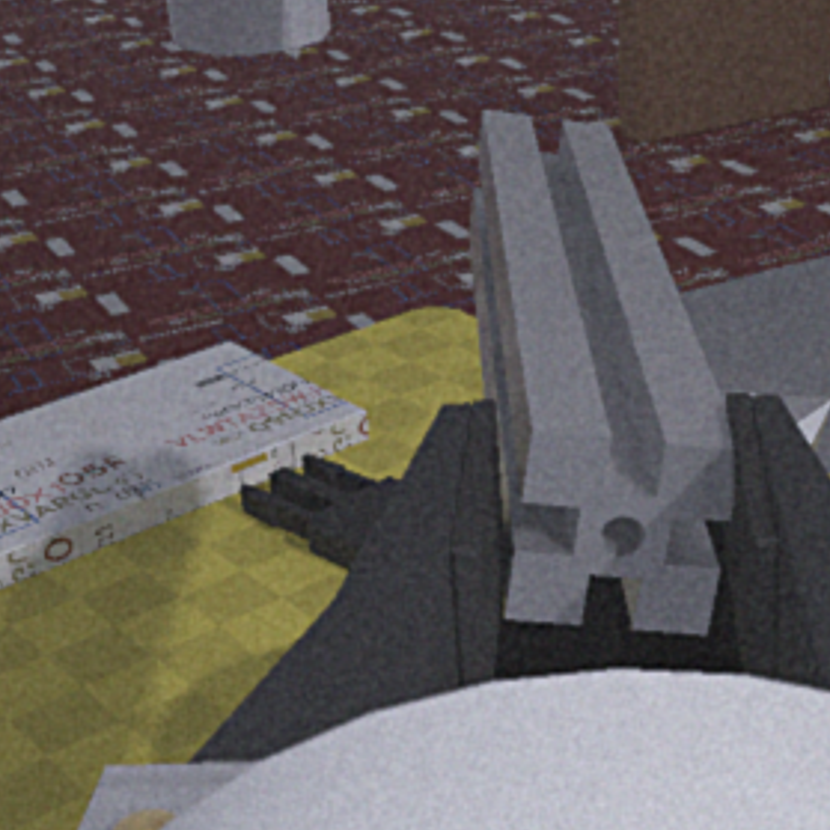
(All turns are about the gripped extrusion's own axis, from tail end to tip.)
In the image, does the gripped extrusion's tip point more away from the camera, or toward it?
Away
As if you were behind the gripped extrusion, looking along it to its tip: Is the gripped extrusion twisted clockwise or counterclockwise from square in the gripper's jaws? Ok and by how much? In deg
Clockwise, 10°
